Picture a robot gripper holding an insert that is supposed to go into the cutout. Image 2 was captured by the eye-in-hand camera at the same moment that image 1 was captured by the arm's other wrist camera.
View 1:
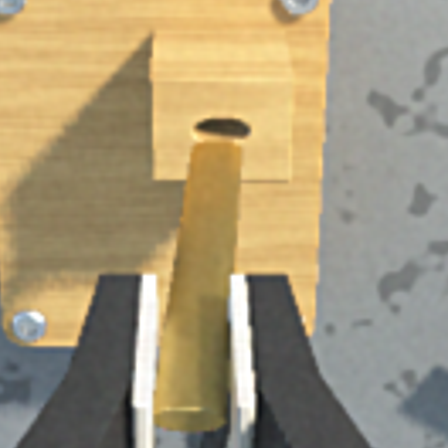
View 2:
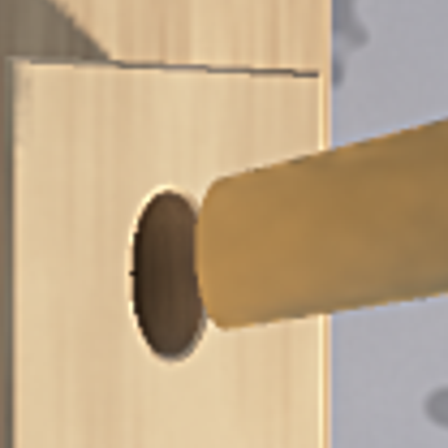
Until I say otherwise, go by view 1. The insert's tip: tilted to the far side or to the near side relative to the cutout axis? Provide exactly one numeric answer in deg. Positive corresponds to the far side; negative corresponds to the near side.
1
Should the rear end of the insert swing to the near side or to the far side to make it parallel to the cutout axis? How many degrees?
1° to the far side
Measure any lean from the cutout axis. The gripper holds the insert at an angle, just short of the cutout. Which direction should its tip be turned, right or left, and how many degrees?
Left, 3 degrees
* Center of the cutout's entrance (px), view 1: (221, 131)
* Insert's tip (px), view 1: (217, 149)
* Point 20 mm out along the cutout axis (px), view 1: (224, 180)
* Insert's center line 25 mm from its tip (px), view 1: (209, 215)
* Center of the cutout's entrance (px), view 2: (170, 273)
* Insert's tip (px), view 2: (223, 254)
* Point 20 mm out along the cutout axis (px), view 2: (316, 265)
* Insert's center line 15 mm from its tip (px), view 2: (342, 229)
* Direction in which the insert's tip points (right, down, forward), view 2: [-0.55, 0.06, 0.83]
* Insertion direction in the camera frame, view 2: [-0.54, 0.00, 0.84]
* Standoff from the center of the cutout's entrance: 8 mm
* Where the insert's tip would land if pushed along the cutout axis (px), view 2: (170, 258)
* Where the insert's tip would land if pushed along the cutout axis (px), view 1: (216, 131)
